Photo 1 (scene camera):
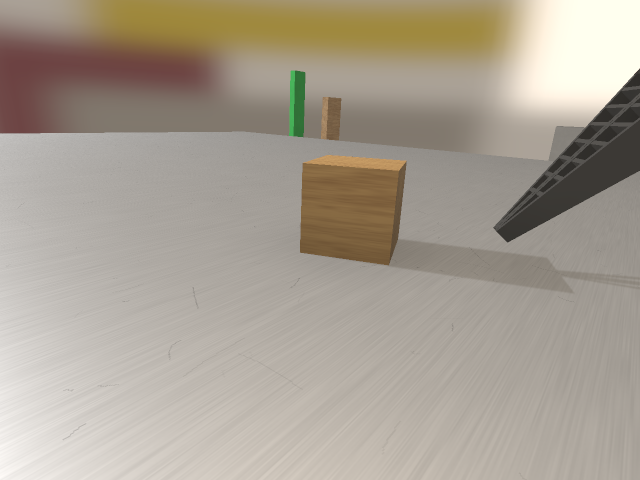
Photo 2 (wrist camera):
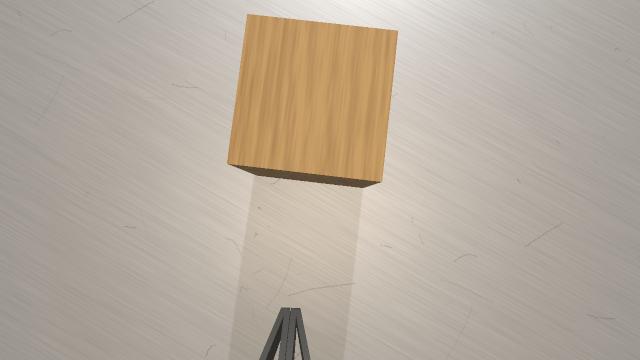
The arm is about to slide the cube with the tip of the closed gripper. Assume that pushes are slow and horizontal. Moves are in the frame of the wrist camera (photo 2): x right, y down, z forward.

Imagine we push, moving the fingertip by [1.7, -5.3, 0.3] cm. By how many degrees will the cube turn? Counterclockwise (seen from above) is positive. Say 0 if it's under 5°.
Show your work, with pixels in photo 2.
The push goes from [291, 313] to [338, 166].
In photo 2, it goes mostly up.
The center of mass is at [315, 115]. Projected to the push's height, it's at [315, 120].
The push's line passes right of the center of mass.
Pushing up, right of the center of mass, turns it counterclockwise.
Answer: 11

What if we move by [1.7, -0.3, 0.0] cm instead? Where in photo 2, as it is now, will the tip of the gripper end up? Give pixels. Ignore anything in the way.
[339, 305]
